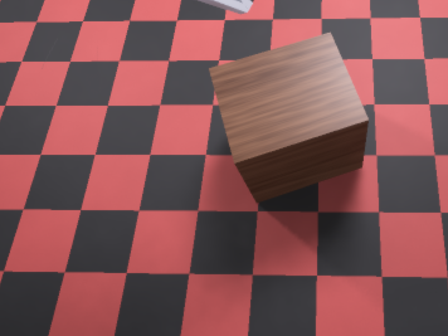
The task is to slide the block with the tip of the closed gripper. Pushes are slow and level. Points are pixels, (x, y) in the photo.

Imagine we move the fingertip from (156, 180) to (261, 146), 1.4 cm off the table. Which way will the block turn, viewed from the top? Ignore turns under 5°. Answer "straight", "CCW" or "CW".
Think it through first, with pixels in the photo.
In the photo, it goes mostly right.
The center of mass is at (291, 121). Projected to the push's height, it's at (294, 135).
The push's line passes through the center of mass.
Pushing right, through the center of mass, slides it with almost no turn.
Answer: straight
